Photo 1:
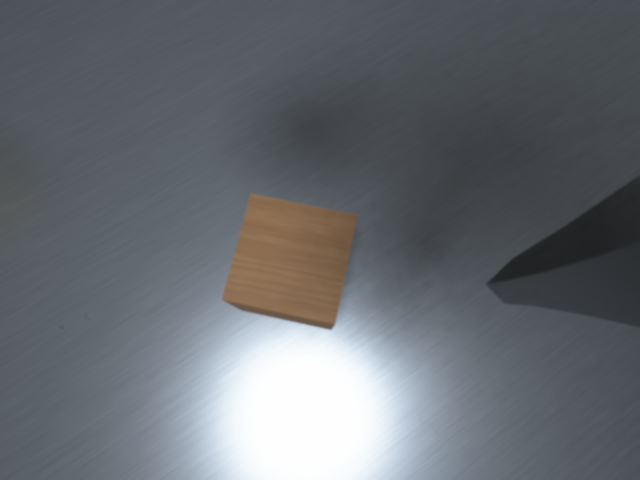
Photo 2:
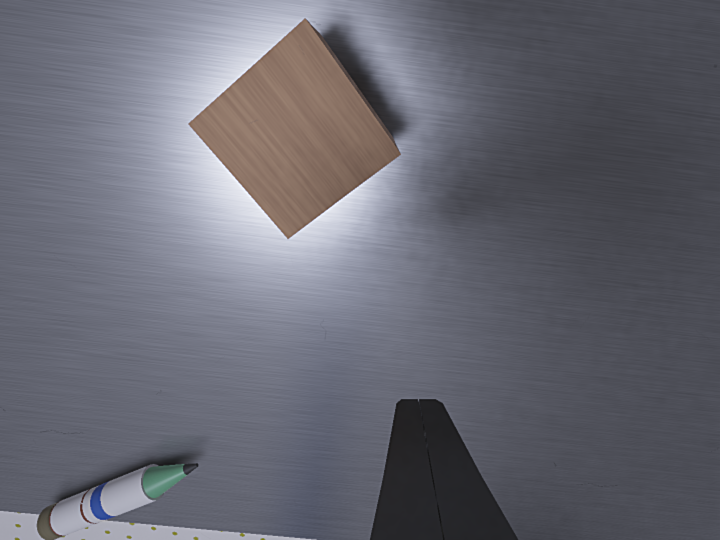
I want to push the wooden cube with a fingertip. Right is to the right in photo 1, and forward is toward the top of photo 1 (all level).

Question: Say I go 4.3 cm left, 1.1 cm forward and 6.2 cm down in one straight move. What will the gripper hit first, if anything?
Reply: The wooden cube
